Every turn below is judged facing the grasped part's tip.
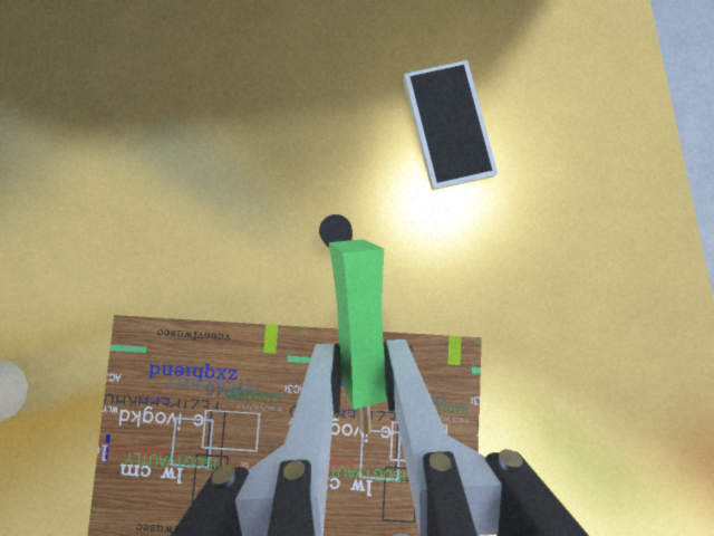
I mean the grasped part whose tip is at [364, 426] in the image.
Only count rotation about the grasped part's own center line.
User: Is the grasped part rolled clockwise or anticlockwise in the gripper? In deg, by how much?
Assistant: clockwise, 16 degrees
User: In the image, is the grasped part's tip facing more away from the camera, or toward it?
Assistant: away
